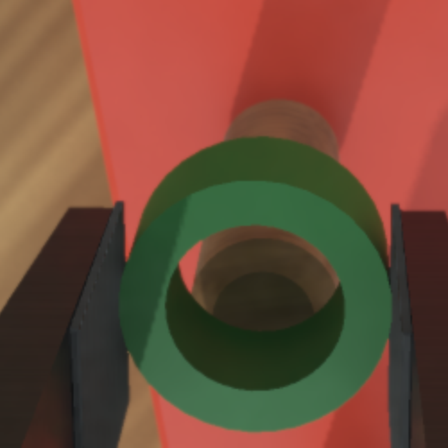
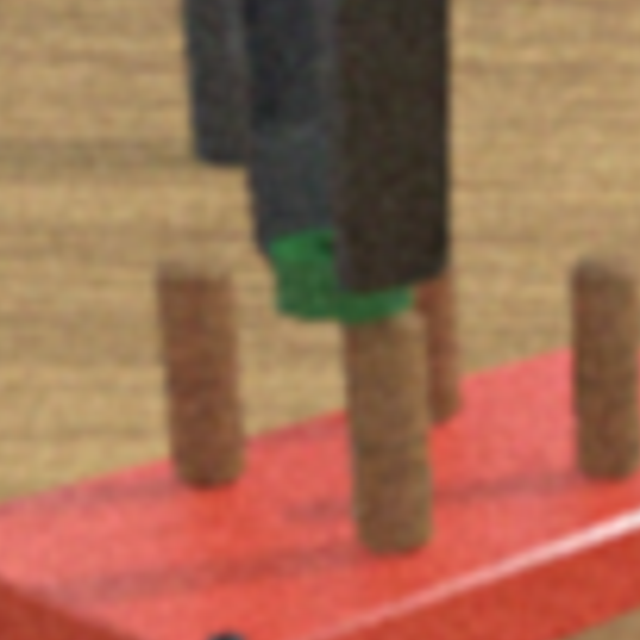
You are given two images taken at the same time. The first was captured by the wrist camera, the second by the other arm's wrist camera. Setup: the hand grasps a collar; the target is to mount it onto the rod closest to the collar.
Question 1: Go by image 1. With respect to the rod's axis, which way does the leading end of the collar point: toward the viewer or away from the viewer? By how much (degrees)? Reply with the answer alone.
0°
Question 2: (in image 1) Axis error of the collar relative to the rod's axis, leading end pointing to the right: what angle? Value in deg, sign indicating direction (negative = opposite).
0
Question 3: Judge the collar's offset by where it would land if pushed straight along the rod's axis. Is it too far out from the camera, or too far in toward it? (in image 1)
Too far in toward the camera, 6.1 mm.
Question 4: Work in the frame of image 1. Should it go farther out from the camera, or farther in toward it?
Farther out from the camera, 6.1 mm.
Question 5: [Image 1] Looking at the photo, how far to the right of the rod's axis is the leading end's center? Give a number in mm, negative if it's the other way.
-0.7
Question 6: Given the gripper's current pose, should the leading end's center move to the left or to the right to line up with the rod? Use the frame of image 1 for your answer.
right
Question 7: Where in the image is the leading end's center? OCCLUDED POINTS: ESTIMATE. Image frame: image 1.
(261, 254)
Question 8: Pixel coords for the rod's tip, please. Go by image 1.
(263, 319)
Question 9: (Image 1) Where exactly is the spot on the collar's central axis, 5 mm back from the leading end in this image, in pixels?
(258, 282)
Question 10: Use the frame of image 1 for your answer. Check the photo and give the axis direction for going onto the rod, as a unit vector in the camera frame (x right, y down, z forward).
[0.02, -0.23, 0.97]
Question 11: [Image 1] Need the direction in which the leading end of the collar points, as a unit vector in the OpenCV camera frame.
[0.02, -0.23, 0.97]
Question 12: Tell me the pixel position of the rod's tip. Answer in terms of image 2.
(381, 309)
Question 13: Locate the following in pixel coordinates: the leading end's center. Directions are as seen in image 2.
(344, 307)
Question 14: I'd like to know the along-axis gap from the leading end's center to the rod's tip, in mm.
1.3 mm
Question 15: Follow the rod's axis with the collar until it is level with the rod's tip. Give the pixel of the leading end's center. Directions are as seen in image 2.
(344, 315)
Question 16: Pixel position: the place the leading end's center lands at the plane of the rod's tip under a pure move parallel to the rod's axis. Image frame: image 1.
(262, 248)
